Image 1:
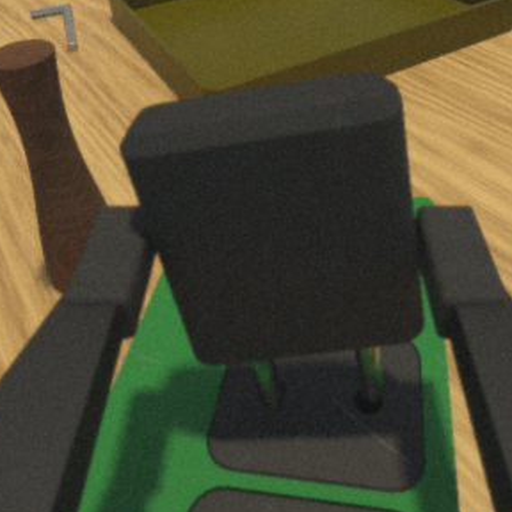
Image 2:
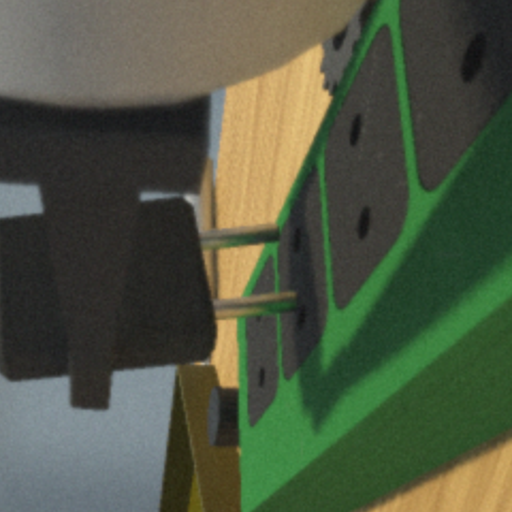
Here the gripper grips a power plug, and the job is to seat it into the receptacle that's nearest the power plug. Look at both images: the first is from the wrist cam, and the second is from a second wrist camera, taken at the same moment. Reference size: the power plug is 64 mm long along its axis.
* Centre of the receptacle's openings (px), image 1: (319, 395)
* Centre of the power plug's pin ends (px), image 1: (323, 398)
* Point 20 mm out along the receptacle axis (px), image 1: (315, 329)
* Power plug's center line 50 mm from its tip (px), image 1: (274, 183)
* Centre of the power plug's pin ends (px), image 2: (286, 266)
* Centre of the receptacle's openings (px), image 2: (299, 277)
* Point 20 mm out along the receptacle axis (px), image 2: (207, 274)
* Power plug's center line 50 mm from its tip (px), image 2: (56, 291)
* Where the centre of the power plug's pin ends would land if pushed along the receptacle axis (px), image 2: (302, 266)
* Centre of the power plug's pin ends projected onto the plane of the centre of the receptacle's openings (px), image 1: (324, 408)

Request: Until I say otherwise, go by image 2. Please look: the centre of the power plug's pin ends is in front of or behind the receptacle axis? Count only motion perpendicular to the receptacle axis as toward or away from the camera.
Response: In front

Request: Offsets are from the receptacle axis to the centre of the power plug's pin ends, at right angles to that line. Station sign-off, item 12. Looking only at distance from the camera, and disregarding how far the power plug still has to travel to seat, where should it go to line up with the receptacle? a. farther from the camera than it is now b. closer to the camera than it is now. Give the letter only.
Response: a

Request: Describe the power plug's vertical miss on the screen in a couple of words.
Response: Too far up

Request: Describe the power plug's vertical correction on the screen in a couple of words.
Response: Move it down

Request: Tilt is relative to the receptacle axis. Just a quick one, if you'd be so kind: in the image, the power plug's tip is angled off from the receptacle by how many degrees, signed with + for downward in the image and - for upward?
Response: -8°

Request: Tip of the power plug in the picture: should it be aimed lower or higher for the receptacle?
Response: lower

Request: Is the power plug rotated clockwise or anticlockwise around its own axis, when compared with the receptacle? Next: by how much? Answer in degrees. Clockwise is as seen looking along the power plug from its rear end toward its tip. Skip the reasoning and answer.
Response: Anticlockwise, 9°

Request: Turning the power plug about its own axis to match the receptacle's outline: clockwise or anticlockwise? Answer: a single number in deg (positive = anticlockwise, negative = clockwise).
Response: -9

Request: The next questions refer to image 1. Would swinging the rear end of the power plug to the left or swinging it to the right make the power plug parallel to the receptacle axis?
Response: Right

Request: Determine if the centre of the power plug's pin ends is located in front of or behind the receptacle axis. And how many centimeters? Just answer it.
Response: In front, 0.27 cm

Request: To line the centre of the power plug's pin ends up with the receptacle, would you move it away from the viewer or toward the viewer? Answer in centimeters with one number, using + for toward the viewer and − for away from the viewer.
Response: -0.27
